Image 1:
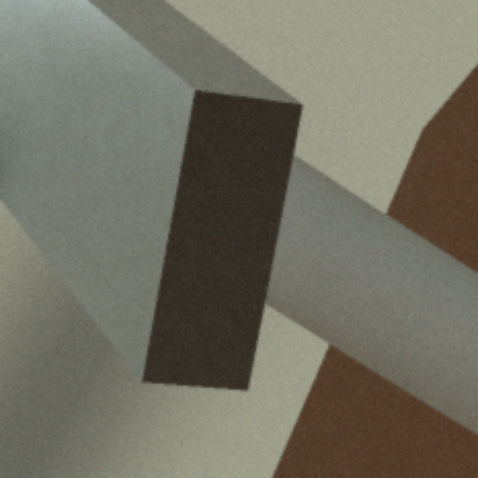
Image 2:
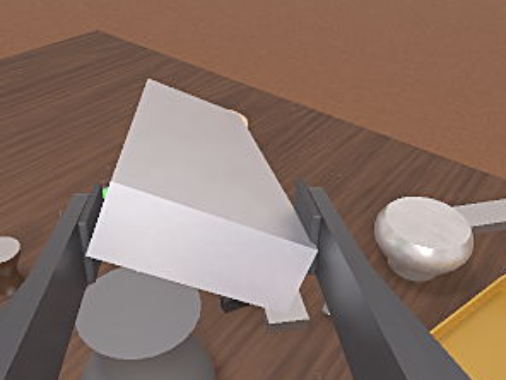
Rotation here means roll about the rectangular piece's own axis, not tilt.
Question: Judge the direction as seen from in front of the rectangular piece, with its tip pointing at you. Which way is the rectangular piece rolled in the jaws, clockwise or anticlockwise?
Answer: anticlockwise
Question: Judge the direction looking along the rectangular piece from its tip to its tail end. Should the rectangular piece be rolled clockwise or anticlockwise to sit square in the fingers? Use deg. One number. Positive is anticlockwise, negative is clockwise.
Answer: -22
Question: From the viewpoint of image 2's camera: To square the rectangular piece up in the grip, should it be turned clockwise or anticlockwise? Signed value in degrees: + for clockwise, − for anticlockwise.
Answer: -22
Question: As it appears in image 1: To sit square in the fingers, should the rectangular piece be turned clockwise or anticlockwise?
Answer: clockwise
